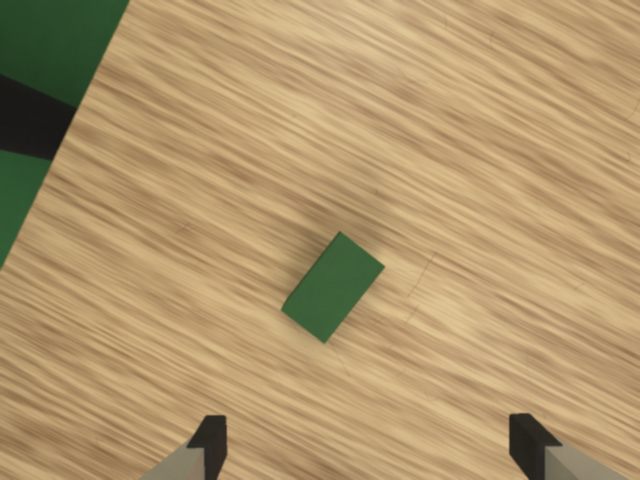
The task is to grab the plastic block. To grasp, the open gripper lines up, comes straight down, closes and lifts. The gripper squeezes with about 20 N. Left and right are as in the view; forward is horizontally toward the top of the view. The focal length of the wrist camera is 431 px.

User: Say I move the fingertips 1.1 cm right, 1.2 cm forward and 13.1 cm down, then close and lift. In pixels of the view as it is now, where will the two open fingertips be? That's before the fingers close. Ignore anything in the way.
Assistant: (299, 300) and (432, 298)

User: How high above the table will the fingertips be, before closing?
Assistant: 1.0 cm

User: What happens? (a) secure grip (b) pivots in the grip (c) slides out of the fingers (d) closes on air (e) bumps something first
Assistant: e

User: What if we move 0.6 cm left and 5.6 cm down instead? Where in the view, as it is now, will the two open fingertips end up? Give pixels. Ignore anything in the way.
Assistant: (243, 366) and (433, 364)

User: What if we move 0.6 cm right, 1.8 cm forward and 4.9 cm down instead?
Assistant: (272, 325) and (472, 323)

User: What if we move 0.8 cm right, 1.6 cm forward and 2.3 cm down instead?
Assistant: (267, 351) and (502, 349)

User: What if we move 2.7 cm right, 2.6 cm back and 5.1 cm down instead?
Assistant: (327, 435) and (522, 434)

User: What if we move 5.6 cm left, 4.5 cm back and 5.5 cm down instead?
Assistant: (121, 474) and (308, 473)

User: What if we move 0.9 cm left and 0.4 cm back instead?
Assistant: (193, 448) and (472, 447)
